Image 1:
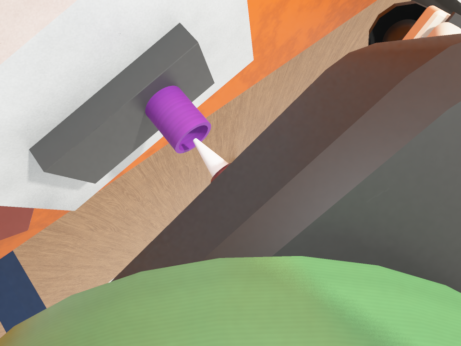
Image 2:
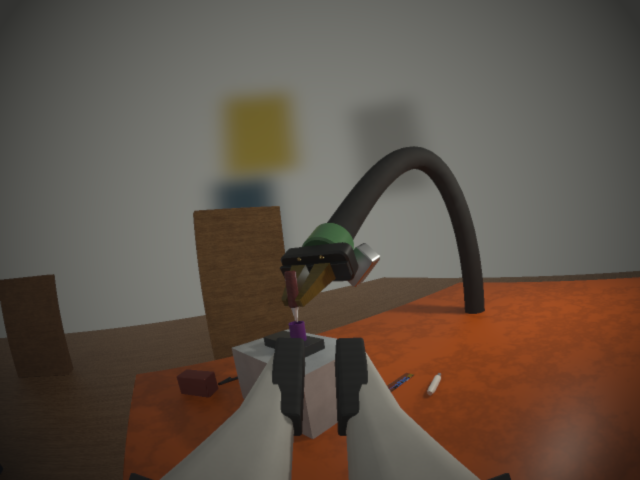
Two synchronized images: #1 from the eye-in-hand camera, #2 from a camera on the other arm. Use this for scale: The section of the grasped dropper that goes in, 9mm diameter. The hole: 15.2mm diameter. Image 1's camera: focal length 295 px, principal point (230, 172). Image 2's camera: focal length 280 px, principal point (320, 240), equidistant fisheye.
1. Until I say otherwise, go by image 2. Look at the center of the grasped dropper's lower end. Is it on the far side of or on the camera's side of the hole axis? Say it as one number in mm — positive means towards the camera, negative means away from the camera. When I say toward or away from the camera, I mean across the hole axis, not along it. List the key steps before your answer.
Image 2: tip at (296, 321), hole at (296, 322)
Image 1: tip at (194, 139), hole at (193, 138)
Let g be the gap along the axis, d the offset away from image 2's camera, and s the offset to the right in image 2
s ≈ 0.7 mm
In image 2 it looks 1.4 mm out along the axis: 0.97 g + 0.25 d = 1.4
In image 1 it looks -0.1 mm across the axis (right is positive): -0.79 d + 0.61 s = -0.1
Solving: g = 1.3 mm, d = 0.7 mm
So: -0.7
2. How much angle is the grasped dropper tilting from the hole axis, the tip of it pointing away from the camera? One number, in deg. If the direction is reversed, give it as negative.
0
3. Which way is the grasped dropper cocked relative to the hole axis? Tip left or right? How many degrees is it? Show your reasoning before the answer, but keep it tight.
Tip at (296, 321)
50 mm back along its center line: (291, 280)
If it were straight, that would be at (290, 280)
The difference has a component of 0.1 px right
At about 0.86 px/mm, that's 0.1 / 0.86 = 0.1 mm
Its back end leans asin(0.1 / 50) = 0° that way
So: 0 degrees
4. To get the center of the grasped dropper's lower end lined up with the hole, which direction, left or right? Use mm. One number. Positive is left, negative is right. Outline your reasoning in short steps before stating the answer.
Tip at (296, 321), hole at (296, 322)
Gap along the axis ≈ 1.2 mm
Pushed straight in, it lands at (296, 322)
Its miss has a component of 0.6 px right
Scale that way ≈ 0.85 px/mm
Offset = 0.6 / 0.85 = 0.7 mm
So: +0.7
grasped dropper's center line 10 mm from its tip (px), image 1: (209, 157)
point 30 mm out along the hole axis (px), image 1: (238, 192)
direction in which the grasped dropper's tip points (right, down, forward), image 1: [-0.63, -0.74, 0.22]
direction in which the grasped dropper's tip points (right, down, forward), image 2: [0.12, 0.99, -0.03]
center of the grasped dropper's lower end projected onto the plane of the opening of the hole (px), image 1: (192, 137)
